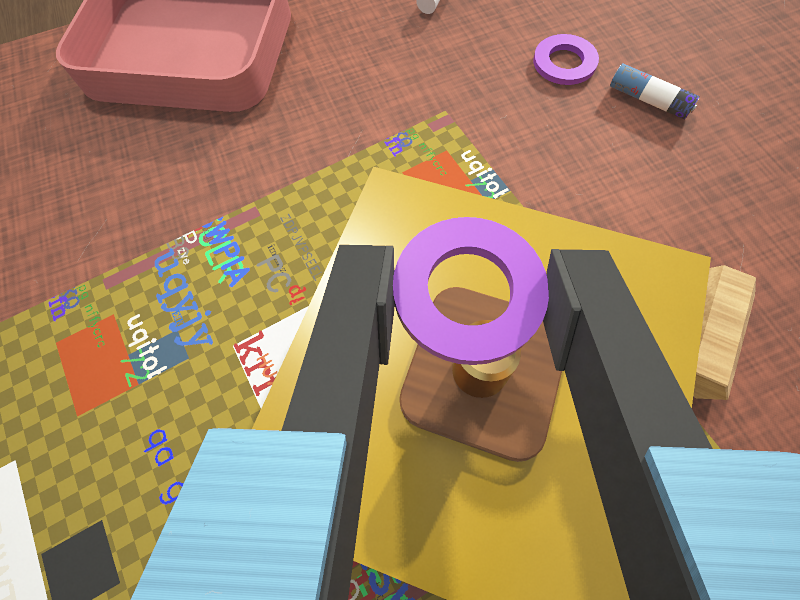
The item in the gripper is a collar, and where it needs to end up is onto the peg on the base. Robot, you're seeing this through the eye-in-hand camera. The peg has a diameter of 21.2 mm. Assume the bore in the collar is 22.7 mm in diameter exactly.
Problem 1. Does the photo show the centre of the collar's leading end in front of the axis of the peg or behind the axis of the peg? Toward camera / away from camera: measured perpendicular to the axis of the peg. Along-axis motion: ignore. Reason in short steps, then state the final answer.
Leading end at (468, 291), peg at (489, 347)
Gap along the axis ≈ 31.3 mm
Pushed straight on, it lands at (460, 329)
Its miss has a component of 8.4 px away from the viewer
Scale that way ≈ 2.87 px/mm
Offset = 8.4 / 2.87 = 2.9 mm
So: Behind
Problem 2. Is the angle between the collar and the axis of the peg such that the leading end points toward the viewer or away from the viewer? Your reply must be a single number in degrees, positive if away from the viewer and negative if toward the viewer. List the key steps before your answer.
If it were straight, the collar would be seen about 25° from end-on
It's seen about 24° from end-on
Its back end leans 25 - 24 = 1° toward the viewer, so its leading end points away from the viewer
So: +1
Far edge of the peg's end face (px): (496, 324)
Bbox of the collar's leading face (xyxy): [393, 225, 543, 365]
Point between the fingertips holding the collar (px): (469, 277)
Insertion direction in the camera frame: [0.04, 0.39, 0.92]
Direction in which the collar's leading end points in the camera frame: [0.00, 0.37, 0.93]
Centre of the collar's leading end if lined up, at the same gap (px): (504, 312)
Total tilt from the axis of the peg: 3°
